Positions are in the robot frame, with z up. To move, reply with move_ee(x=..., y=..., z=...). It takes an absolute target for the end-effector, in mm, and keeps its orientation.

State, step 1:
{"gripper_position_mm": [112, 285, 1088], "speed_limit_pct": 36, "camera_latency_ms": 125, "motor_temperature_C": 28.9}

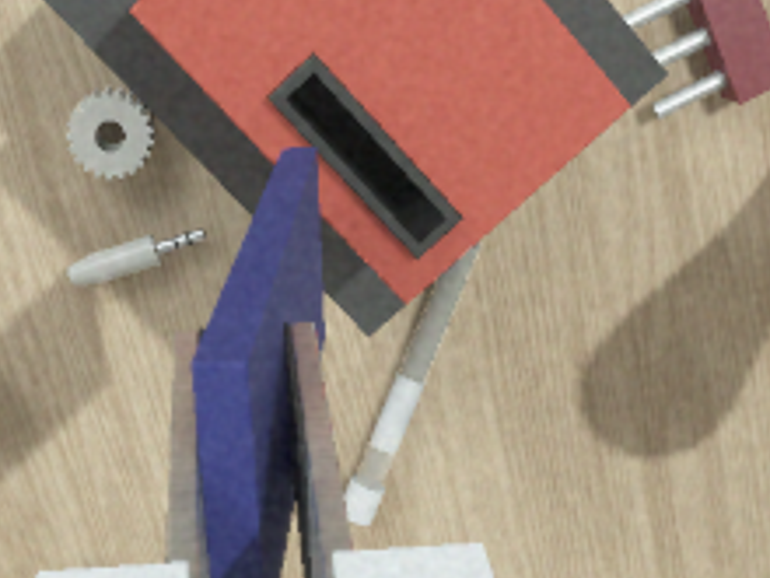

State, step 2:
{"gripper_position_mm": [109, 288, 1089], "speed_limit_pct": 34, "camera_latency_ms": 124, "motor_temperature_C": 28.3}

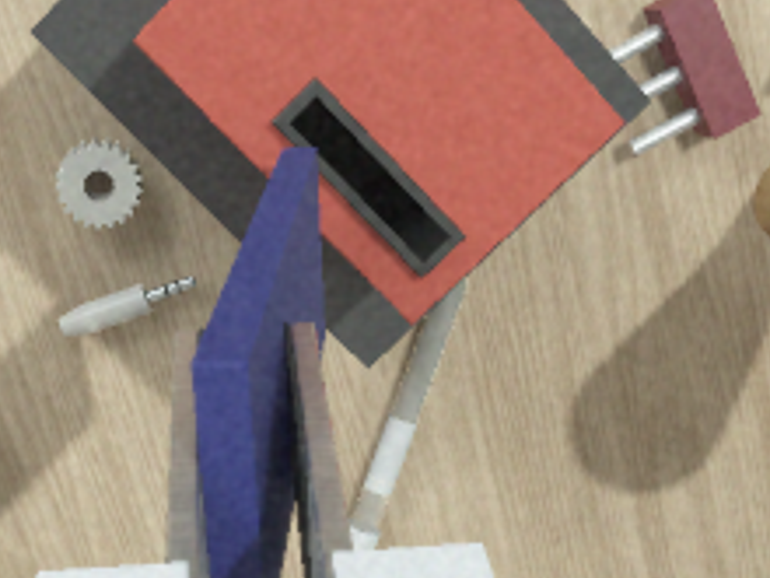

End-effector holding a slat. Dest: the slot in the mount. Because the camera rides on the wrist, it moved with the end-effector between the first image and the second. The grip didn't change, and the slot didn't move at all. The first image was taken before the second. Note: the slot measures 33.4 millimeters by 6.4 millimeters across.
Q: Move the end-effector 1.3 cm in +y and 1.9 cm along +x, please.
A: move_ee(x=128, y=301, z=1089)

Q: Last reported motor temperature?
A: 28.3 C

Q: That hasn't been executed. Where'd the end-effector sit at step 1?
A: [112, 285, 1088]

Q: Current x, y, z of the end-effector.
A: [109, 288, 1089]
